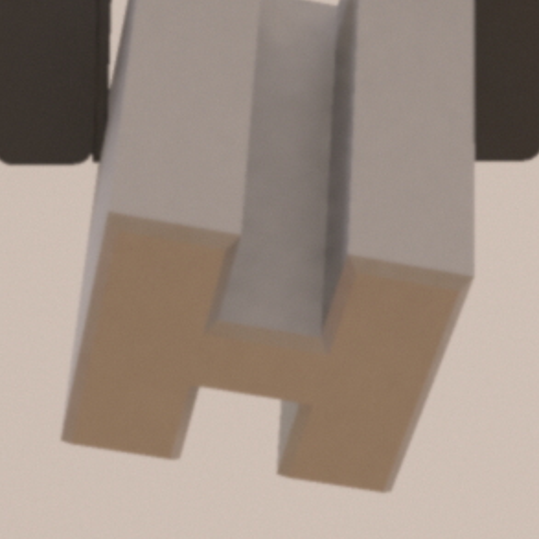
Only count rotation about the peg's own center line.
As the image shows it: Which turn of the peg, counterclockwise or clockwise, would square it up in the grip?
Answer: Counterclockwise
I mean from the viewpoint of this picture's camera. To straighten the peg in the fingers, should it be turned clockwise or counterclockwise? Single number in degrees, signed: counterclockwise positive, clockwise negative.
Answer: +6
